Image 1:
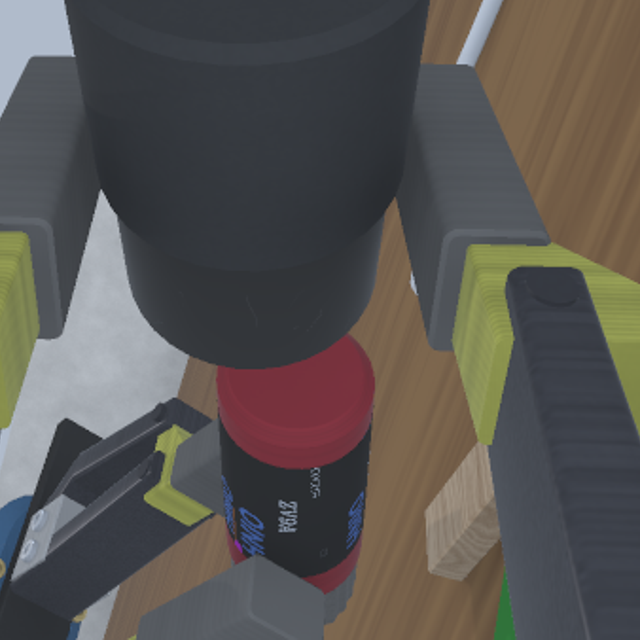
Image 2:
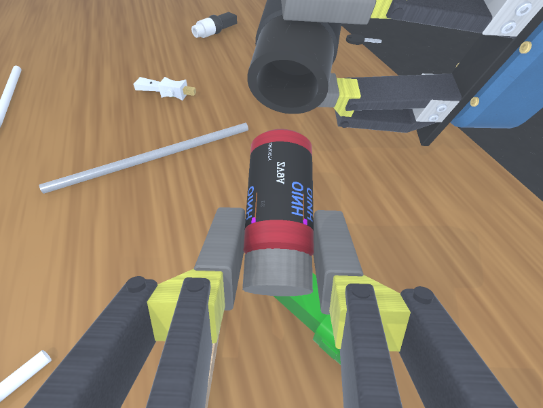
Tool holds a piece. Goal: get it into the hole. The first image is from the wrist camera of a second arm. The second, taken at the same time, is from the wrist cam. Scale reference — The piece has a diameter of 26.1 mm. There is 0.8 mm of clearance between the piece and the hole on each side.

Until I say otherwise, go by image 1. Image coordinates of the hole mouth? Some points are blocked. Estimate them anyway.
x=251, y=254

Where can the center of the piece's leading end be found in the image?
x=295, y=368

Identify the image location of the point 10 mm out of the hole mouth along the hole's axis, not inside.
x=252, y=293

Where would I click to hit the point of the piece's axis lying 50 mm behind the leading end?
x=293, y=536

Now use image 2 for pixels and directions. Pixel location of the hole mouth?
x=287, y=85

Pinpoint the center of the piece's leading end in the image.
x=281, y=144

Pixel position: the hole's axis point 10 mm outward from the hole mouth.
x=283, y=102

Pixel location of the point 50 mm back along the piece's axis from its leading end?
x=278, y=258

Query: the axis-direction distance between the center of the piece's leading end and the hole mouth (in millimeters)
26.7 mm

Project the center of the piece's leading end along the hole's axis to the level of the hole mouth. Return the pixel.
x=291, y=98

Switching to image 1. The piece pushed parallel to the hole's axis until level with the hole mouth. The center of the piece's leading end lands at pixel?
x=299, y=273

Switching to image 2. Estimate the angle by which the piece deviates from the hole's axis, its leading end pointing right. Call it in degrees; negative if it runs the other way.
-9

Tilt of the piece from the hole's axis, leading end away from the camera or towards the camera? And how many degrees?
towards, 1°

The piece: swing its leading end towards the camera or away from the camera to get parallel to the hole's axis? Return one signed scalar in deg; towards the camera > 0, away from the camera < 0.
-1

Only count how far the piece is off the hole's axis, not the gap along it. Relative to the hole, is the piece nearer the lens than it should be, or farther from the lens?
Farther

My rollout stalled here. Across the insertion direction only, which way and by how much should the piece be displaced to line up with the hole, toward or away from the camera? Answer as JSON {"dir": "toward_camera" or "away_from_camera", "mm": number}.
{"dir": "toward_camera", "mm": 6.9}

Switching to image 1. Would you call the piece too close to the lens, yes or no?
Yes

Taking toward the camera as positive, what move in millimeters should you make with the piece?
-3.1 mm
